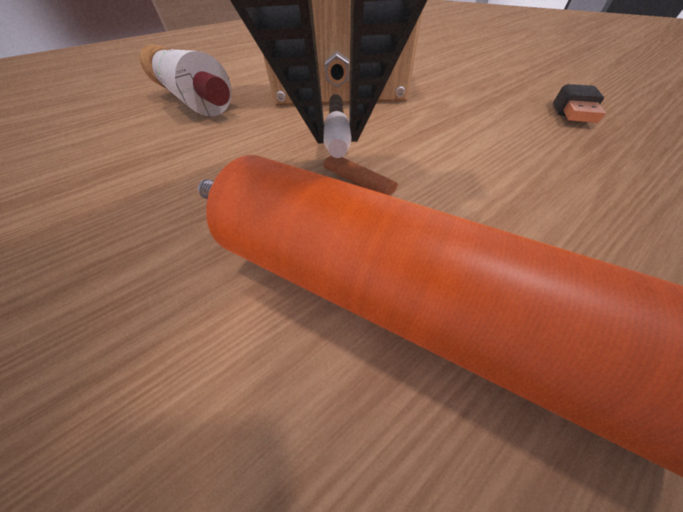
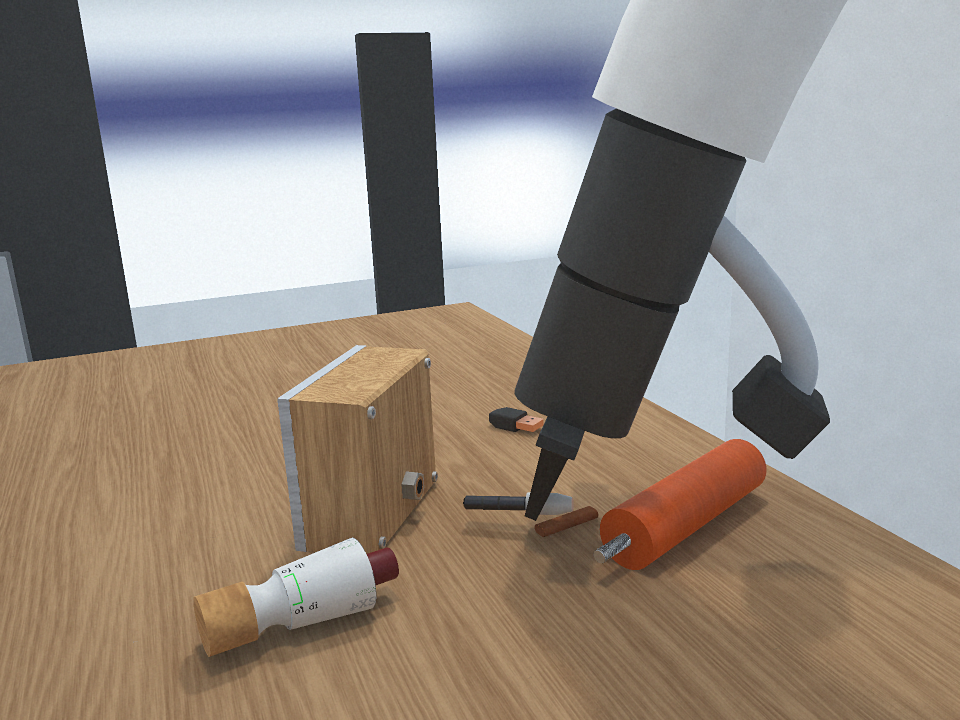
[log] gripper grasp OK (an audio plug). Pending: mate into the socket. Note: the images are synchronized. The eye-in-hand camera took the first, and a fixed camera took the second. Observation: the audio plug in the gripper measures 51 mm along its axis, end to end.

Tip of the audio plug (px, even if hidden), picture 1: (335, 101)
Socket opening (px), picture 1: (337, 72)
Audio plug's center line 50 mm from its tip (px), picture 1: (337, 147)
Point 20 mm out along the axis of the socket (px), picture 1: (336, 85)
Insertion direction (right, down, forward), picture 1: [0.02, -0.80, 0.60]
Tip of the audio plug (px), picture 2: (464, 502)
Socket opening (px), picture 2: (419, 486)
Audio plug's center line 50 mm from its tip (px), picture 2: (571, 504)
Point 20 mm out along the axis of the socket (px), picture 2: (459, 490)
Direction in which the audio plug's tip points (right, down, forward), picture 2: [-0.97, 0.03, 0.26]
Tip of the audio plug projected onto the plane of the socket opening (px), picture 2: (420, 497)
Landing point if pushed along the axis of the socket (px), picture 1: (337, 85)
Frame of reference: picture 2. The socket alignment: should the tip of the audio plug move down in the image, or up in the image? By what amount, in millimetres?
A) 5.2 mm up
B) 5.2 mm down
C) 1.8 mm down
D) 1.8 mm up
A
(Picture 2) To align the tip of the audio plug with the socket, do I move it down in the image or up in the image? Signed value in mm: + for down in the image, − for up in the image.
-5.2
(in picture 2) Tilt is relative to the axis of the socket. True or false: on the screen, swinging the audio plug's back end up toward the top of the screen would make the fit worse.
True
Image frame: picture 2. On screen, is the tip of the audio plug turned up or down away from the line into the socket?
down
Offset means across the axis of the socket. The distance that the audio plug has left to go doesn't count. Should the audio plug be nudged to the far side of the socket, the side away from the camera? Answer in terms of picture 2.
No
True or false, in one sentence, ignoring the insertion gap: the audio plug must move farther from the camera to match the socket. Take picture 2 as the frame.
False, it must not move farther from the camera.
